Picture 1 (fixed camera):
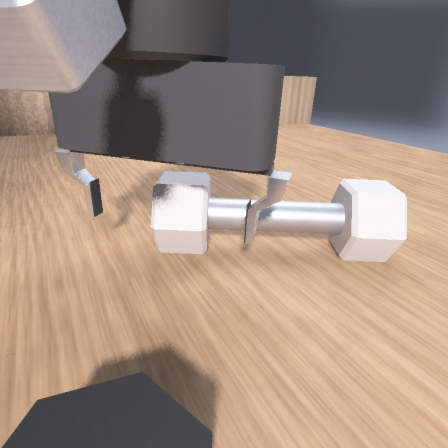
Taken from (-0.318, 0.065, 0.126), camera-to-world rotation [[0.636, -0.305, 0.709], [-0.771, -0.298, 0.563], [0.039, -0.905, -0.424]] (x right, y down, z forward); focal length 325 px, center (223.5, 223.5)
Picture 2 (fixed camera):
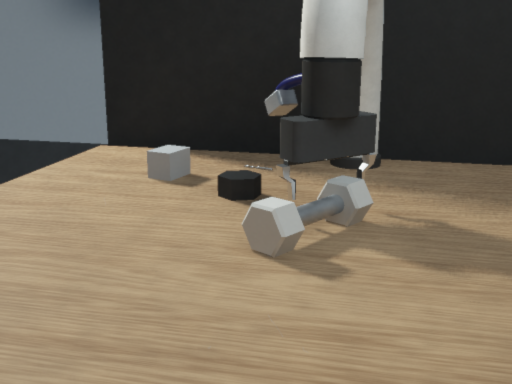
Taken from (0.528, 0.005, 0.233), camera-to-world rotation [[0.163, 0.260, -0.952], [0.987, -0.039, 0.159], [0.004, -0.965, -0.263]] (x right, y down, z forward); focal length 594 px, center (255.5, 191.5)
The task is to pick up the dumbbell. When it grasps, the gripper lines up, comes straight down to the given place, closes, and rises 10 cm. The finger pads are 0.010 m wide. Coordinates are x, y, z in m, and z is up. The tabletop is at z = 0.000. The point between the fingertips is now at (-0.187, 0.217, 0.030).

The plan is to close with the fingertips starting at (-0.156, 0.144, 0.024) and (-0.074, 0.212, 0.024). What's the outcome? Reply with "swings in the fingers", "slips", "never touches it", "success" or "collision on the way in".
success
